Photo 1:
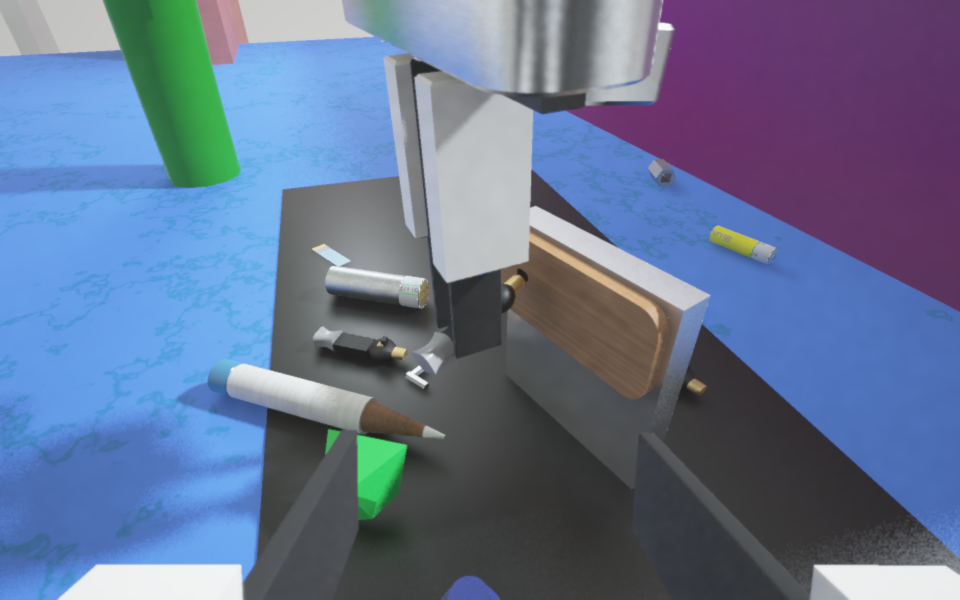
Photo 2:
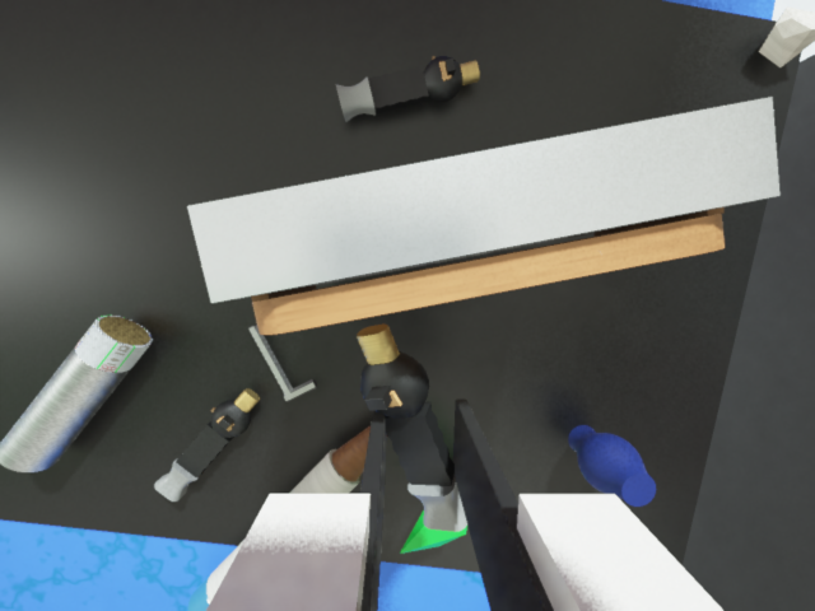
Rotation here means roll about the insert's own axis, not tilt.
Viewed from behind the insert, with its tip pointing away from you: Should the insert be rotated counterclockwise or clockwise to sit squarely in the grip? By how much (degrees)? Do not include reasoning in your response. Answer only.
clockwise, 21 deg
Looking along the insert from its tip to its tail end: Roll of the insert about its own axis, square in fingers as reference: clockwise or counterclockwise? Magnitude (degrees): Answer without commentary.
clockwise, 21 deg
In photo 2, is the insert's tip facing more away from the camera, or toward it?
toward
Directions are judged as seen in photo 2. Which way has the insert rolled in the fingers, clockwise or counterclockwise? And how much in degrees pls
clockwise, 21 deg
